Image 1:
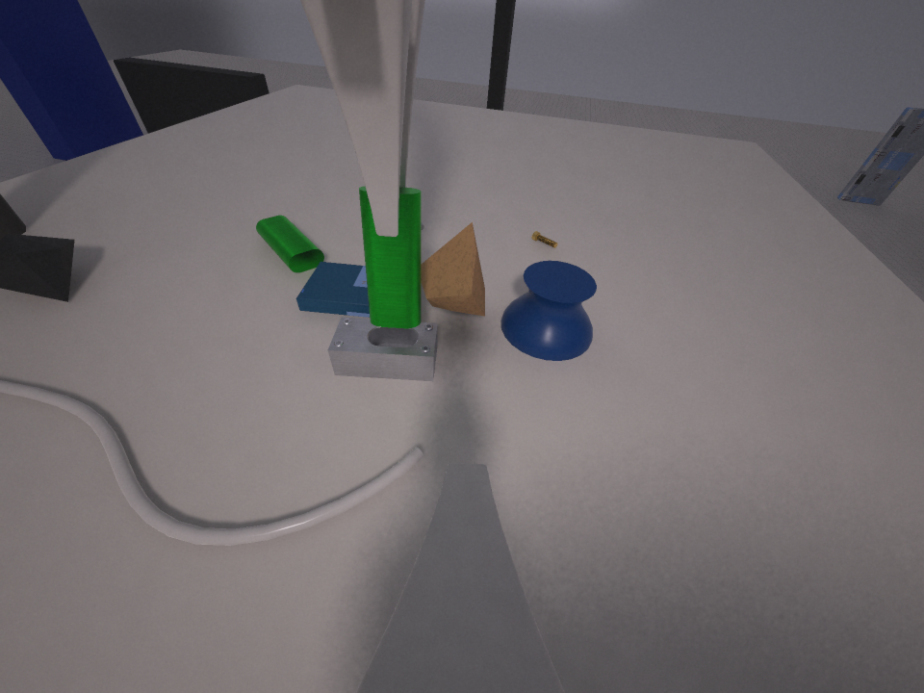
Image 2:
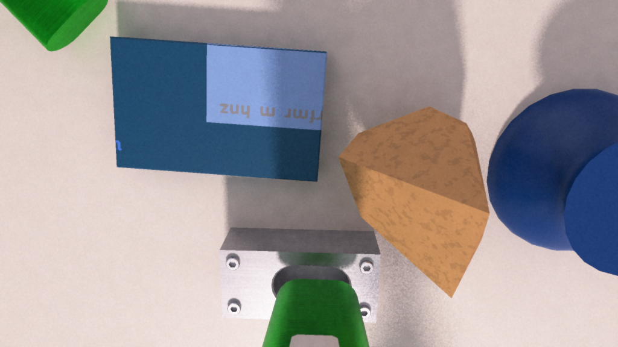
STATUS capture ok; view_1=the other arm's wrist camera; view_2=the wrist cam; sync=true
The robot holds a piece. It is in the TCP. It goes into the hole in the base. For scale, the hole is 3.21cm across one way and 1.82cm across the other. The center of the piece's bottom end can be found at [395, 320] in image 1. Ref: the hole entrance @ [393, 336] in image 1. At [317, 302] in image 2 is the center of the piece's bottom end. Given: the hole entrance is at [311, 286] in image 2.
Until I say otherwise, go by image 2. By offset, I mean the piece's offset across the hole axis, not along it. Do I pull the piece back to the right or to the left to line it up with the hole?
left

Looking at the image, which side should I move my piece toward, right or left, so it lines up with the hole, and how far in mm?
Left, 2 mm

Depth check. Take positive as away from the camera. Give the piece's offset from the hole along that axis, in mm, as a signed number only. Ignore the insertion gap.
-1

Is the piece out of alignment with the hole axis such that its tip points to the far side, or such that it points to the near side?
far side

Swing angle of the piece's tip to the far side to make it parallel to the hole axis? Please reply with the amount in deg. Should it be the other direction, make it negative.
-12

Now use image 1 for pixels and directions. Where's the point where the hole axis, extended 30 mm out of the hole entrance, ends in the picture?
[389, 299]

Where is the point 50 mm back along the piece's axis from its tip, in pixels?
[392, 242]

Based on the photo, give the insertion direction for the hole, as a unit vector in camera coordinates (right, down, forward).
[-0.06, 0.71, 0.70]

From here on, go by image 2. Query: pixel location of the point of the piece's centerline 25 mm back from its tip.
[316, 328]

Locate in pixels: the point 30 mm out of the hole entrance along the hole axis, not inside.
[309, 330]

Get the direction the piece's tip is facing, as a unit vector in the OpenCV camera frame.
[0.03, -0.07, 1.00]

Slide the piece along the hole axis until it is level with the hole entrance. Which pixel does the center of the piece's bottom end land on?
[317, 285]

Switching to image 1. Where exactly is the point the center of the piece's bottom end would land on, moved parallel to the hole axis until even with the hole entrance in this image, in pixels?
[397, 335]
